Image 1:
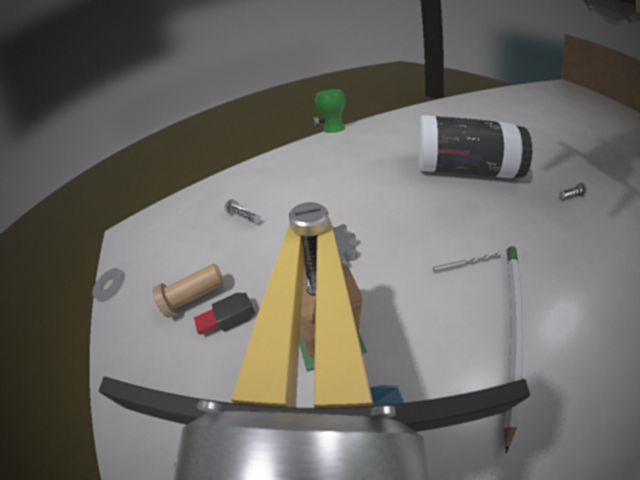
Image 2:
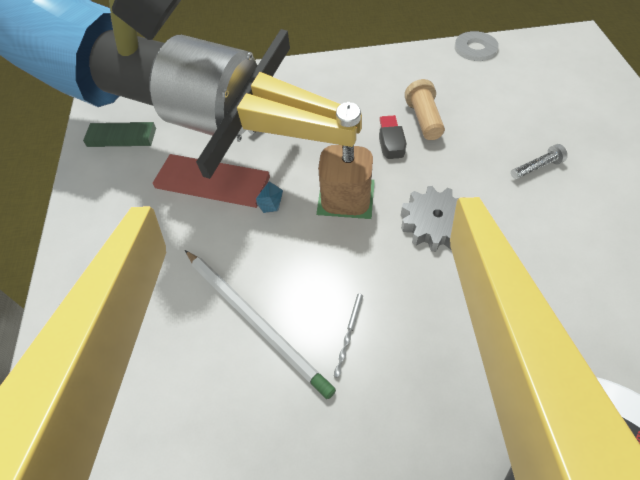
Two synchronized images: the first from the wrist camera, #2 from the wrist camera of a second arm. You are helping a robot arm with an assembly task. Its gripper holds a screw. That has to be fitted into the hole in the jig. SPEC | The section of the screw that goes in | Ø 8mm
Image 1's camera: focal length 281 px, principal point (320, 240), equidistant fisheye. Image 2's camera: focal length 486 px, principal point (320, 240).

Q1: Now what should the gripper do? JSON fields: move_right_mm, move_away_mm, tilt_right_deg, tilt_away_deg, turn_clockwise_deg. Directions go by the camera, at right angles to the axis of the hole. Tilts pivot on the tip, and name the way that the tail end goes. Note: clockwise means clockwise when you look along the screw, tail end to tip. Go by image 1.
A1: {"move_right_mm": 0.1, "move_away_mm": 0.0, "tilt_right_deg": 0, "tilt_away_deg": 0, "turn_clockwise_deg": 0}
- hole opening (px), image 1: (315, 289)
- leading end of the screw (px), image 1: (315, 289)
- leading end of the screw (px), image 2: (348, 157)
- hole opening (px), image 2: (348, 158)
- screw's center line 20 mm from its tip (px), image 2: (348, 138)
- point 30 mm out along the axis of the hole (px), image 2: (348, 128)
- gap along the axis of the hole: 0.2 mm
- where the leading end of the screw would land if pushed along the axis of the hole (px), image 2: (348, 158)
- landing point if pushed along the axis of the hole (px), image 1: (315, 289)
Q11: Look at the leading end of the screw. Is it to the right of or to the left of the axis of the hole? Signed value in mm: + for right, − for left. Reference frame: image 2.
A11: 0.0
